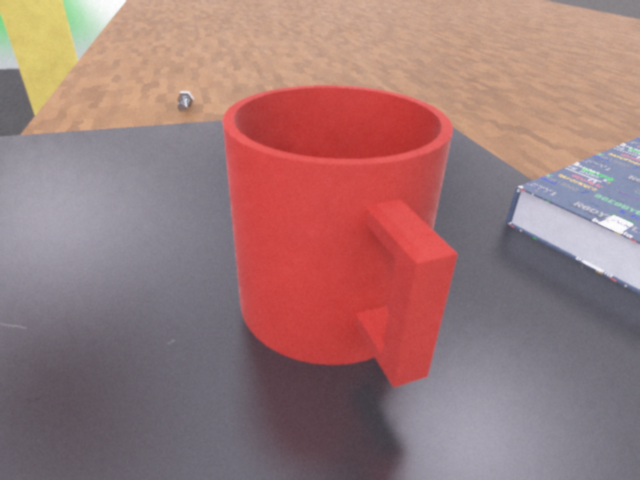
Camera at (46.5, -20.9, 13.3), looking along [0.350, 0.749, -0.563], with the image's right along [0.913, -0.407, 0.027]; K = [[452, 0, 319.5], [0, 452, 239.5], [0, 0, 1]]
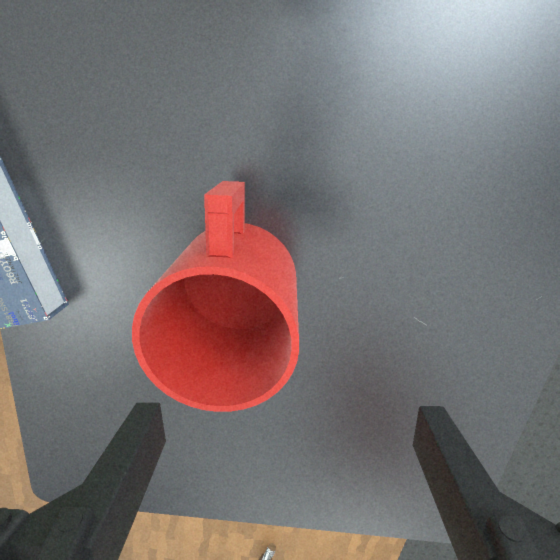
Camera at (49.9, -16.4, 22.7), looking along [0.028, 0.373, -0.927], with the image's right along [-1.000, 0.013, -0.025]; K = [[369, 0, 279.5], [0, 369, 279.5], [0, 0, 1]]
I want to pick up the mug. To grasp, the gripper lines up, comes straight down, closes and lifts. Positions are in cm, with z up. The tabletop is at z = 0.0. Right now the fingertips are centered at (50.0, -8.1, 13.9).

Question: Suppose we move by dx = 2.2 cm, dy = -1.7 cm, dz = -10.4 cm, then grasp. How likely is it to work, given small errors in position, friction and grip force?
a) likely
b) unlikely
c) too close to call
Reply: b

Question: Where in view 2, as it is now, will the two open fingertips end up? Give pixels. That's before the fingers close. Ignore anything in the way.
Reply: (178, 260) and (318, 260)

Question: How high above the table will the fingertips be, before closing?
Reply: 3.5 cm

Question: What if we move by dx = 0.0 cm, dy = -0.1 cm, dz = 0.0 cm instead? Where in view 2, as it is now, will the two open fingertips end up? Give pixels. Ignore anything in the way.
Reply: (162, 420) and (416, 424)

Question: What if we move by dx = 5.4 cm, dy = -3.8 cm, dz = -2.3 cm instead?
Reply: (8, 281) and (239, 282)
